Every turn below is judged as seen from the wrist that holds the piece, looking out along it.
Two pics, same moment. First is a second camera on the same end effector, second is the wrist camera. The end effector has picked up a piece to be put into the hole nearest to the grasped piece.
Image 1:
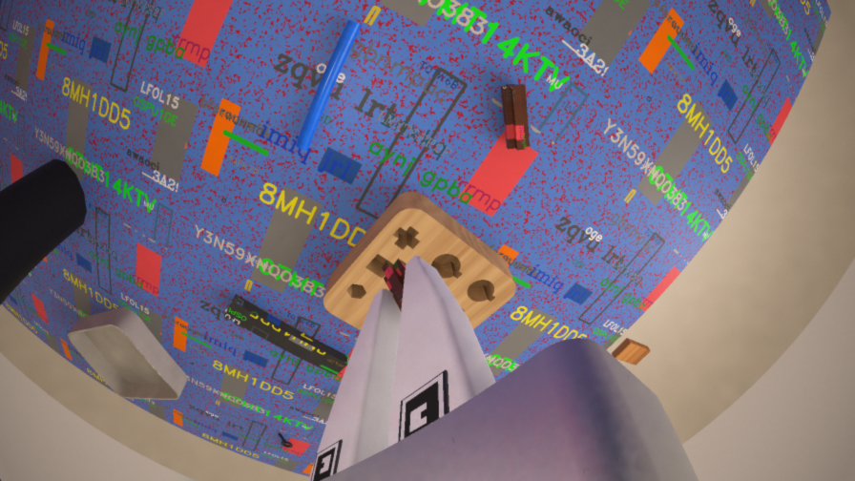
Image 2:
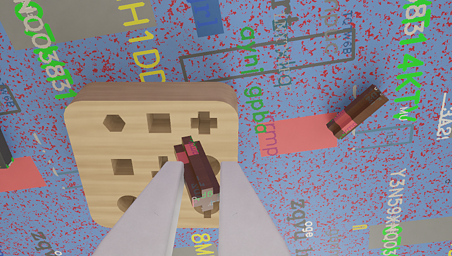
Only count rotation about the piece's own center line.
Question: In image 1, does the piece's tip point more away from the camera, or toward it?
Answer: Away
